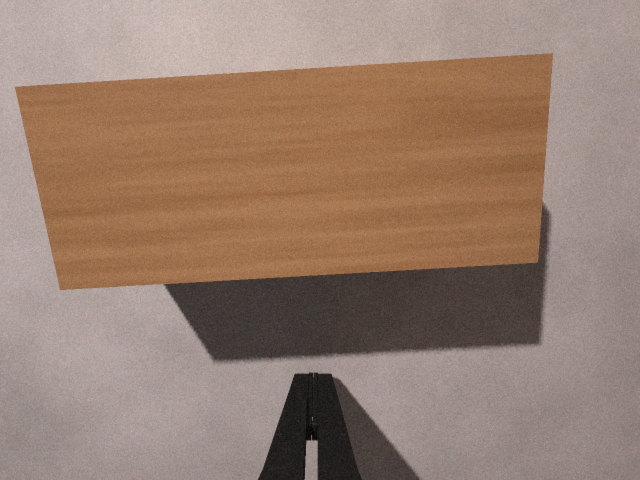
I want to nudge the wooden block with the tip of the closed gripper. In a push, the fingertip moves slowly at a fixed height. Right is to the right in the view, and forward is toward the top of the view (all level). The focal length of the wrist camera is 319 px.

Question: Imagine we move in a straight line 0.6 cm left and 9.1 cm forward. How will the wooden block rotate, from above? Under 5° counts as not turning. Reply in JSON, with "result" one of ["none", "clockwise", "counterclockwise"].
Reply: {"result": "none"}
